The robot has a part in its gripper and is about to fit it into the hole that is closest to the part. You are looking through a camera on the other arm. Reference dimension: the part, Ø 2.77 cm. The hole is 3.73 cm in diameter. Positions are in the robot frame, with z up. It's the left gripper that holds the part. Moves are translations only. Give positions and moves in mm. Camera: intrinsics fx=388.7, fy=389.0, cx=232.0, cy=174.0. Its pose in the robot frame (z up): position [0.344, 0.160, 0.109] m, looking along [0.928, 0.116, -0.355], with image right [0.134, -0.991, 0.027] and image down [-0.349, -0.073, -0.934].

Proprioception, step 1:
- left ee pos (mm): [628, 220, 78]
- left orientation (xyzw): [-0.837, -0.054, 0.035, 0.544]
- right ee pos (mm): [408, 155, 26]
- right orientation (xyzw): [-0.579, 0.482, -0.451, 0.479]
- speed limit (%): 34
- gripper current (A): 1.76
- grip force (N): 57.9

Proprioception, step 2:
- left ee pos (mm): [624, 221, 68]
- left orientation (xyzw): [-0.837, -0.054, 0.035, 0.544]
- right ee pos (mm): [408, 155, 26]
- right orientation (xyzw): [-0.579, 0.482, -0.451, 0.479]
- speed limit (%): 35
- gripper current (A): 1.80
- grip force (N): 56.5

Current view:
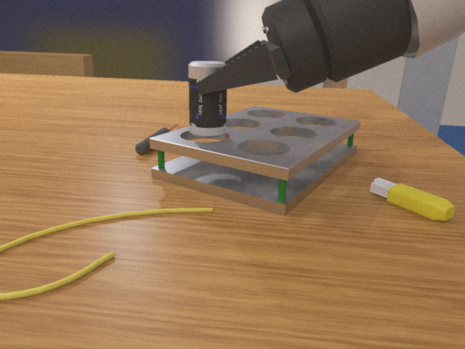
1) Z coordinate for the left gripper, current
68

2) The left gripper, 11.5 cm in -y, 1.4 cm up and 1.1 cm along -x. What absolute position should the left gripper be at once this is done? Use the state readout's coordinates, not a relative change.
[613, 106, 82]
